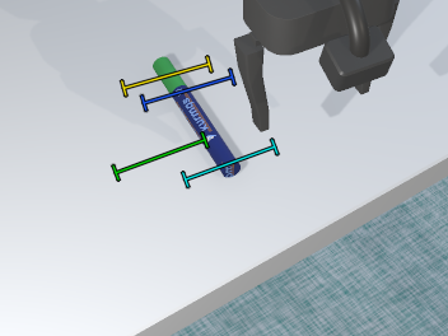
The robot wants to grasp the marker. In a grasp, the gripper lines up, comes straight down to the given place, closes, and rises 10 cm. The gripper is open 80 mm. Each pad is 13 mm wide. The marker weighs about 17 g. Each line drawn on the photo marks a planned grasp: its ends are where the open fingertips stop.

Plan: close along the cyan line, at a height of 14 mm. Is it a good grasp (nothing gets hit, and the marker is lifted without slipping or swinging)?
No.
